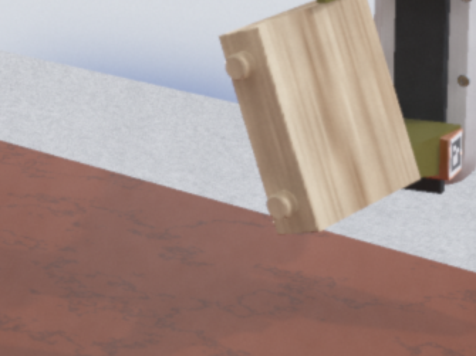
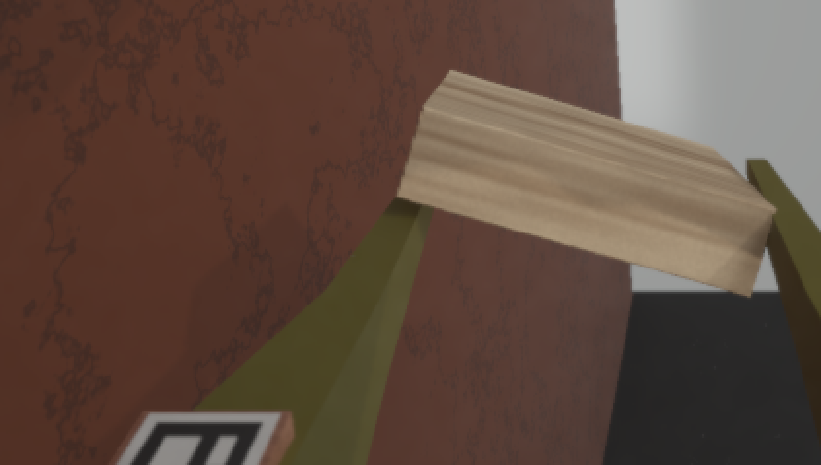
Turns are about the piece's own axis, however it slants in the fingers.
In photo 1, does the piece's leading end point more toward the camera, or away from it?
toward
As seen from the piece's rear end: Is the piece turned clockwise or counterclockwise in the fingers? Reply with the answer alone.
clockwise
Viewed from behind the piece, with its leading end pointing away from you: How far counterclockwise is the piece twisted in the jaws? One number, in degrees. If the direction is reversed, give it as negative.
-17.2
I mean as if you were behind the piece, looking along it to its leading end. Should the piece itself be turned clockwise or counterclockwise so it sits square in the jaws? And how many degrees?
counterclockwise, 17.2°
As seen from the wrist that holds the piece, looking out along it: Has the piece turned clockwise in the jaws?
yes
